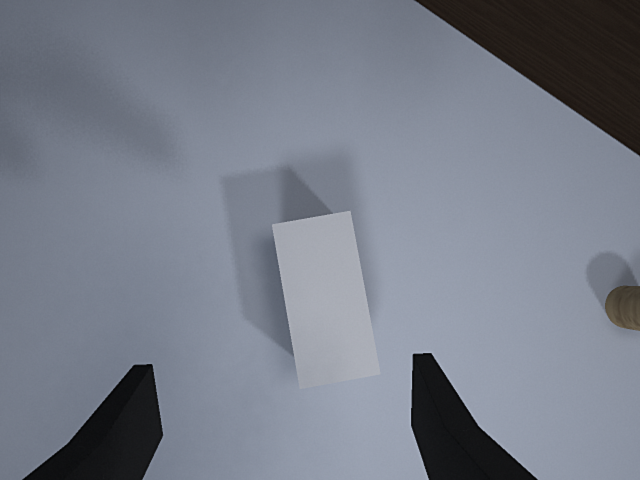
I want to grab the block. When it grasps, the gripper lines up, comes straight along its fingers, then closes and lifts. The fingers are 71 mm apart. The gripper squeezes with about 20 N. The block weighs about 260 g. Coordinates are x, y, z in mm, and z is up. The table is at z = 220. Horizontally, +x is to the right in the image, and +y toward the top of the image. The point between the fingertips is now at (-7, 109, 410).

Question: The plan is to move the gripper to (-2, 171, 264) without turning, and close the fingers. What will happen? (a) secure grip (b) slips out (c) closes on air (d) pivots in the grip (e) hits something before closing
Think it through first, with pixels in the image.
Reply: Open fingertips: (254, 232) and (367, 228)
Their height above the table: 44 mm
Way in: clear.
The fingers overlap it by 29 mm from their tips.
Width at the pads: 49 mm
Once gripped, the pads press on it about 5° from head-on.
Weight: about 260 g
Center of mass: (324, 295)
The pads can hold that.
Answer: a

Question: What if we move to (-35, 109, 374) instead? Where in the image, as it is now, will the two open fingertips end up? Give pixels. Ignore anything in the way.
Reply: (116, 372) and (314, 365)

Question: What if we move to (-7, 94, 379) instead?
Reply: (189, 420) and (393, 412)
